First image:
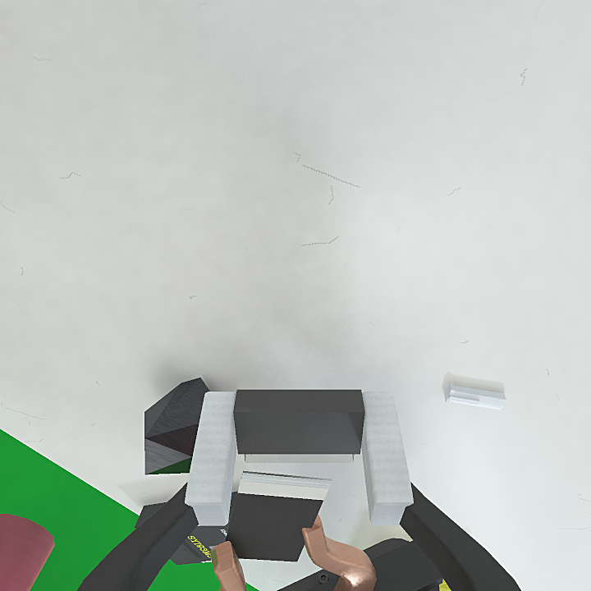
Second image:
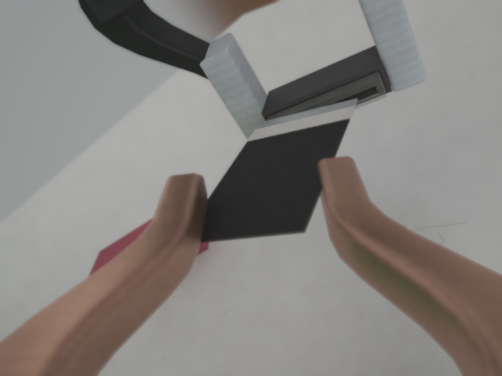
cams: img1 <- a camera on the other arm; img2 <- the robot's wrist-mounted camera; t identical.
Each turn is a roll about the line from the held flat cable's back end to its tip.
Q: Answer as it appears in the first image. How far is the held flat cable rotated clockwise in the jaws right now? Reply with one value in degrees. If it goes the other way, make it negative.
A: 18
